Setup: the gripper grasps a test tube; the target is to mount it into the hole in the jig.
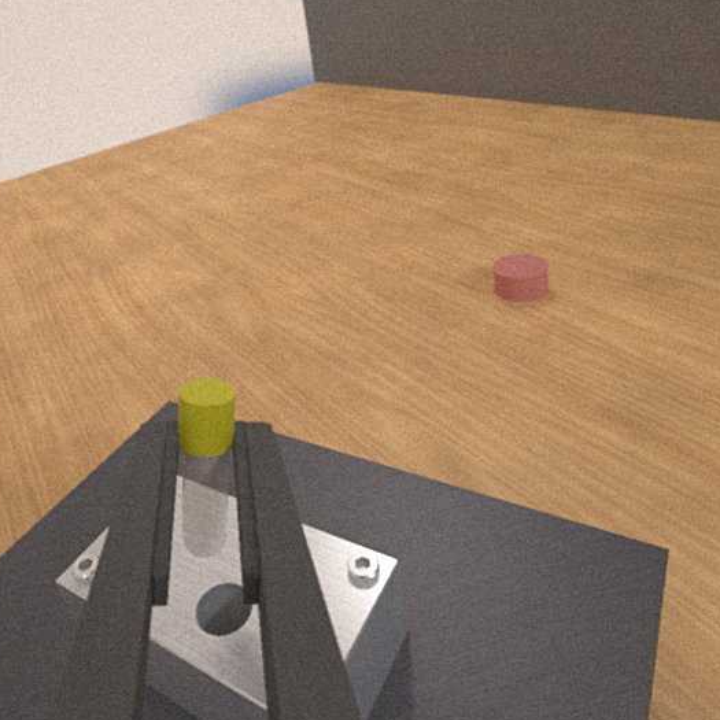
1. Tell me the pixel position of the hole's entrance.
[223, 608]

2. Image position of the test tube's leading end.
[204, 551]

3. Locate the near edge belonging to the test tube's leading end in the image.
[206, 558]

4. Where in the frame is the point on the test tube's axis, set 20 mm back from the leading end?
[205, 464]

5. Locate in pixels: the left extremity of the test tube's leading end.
[194, 553]

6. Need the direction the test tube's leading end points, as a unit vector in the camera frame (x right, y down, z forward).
[-0.03, 0.95, 0.31]

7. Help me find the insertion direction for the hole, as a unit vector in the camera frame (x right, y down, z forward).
[0.20, 0.88, 0.43]

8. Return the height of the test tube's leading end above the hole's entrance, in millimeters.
14.7 mm

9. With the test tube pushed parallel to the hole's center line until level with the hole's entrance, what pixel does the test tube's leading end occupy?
[220, 600]

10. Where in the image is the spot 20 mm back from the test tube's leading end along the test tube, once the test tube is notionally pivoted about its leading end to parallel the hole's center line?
[179, 476]

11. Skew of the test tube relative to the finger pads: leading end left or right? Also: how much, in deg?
0°

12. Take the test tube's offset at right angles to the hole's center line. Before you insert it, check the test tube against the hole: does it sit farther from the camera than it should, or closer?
Farther

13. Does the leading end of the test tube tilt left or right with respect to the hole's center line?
Left

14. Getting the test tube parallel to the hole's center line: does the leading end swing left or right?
Right

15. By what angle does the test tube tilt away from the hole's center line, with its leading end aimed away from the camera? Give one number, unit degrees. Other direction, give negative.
-4

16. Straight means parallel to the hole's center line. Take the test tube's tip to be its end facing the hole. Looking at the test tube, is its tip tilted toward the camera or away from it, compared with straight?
toward

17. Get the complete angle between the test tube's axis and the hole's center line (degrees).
16°
